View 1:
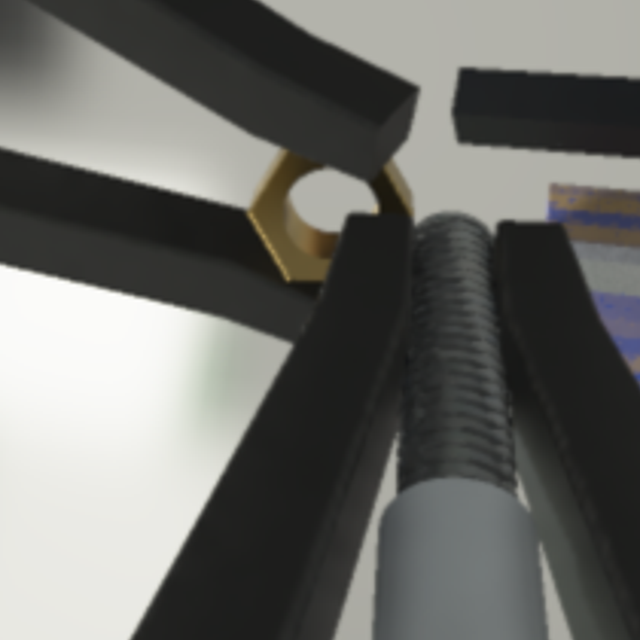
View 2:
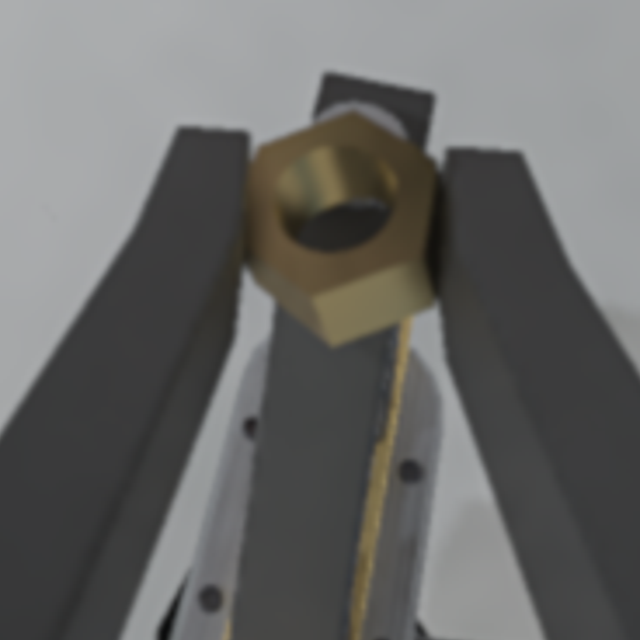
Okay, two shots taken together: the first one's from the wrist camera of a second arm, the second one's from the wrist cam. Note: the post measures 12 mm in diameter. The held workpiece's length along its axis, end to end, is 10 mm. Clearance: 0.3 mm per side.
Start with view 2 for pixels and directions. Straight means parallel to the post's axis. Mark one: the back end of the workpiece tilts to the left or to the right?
left
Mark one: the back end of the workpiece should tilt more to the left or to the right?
right
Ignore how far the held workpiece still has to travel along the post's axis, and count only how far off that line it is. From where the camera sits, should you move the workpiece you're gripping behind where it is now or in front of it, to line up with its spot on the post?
Behind
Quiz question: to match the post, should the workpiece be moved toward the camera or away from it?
Away from it
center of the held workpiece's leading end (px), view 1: (330, 214)
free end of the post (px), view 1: (451, 247)
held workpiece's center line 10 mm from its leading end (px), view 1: (333, 190)
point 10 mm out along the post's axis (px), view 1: (450, 204)
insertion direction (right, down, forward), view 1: [-0.09, 0.43, -0.90]
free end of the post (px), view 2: (358, 141)
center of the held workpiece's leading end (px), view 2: (352, 250)
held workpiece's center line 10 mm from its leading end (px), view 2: (334, 198)
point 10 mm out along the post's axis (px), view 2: (364, 88)
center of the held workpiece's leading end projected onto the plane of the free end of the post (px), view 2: (351, 262)
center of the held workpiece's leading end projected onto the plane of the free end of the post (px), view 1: (328, 226)
